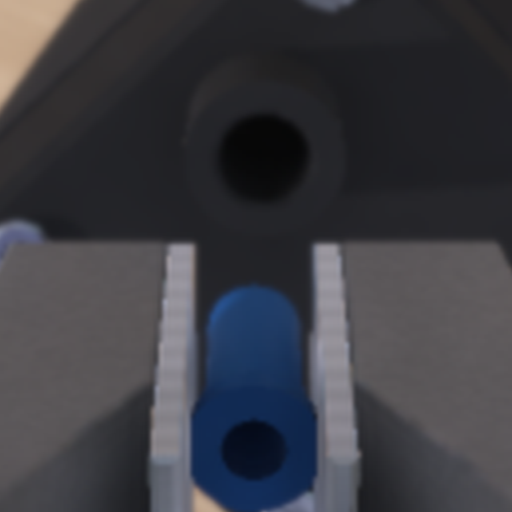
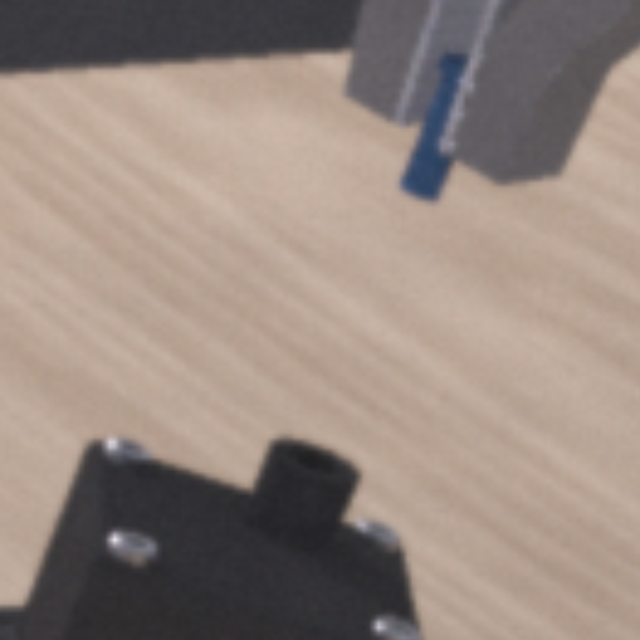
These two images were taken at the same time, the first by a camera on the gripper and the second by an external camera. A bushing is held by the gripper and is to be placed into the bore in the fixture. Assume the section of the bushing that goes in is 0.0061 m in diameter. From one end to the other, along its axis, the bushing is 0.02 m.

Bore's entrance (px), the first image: (264, 159)
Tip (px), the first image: (254, 328)
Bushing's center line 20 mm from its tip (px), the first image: (253, 449)
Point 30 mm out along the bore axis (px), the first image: (266, 273)
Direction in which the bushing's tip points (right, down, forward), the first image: [0.00, -0.36, 0.93]
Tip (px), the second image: (418, 193)
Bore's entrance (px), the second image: (315, 460)
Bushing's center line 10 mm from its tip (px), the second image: (444, 128)
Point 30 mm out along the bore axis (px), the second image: (390, 273)
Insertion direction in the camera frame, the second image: [-0.32, 0.88, 0.34]
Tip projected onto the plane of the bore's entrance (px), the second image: (312, 457)
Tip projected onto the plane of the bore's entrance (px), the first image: (254, 156)

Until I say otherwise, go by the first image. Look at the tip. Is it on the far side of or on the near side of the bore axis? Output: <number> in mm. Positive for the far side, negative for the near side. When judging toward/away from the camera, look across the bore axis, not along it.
-0.3

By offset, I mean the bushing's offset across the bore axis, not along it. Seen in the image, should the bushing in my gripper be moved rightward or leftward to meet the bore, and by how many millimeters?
Rightward, 0.9 mm

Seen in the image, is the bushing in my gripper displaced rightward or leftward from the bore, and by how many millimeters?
Leftward, 0.9 mm

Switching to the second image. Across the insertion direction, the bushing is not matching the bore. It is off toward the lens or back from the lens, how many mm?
Back from the lens, 0.7 mm.

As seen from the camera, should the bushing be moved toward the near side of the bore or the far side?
near
